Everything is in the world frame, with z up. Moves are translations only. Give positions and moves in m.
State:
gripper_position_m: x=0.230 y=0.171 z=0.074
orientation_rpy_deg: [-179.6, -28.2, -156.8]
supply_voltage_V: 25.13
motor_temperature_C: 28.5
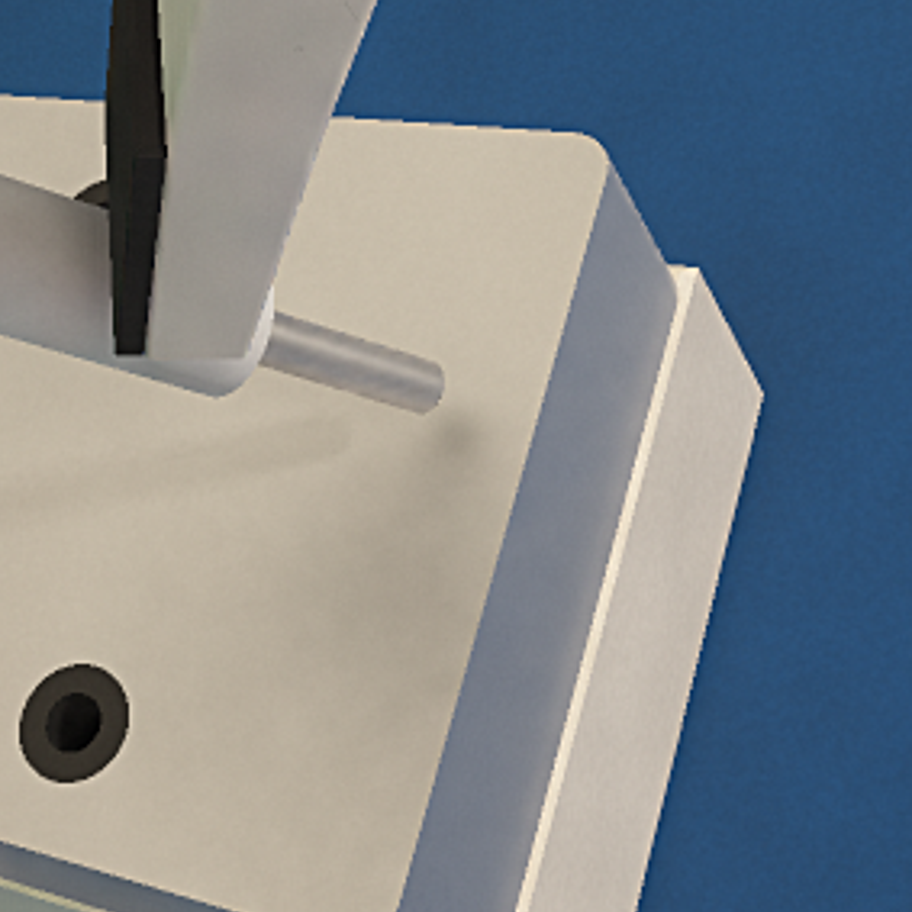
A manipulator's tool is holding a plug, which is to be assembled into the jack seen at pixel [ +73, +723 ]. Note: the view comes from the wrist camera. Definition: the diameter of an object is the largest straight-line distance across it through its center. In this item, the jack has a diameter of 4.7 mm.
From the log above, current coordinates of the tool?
x=0.230 y=0.171 z=0.074
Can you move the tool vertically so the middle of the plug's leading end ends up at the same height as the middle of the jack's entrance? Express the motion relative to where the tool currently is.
x=0.000 y=0.000 z=-0.004
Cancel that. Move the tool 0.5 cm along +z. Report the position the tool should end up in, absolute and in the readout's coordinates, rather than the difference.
x=0.230 y=0.171 z=0.079
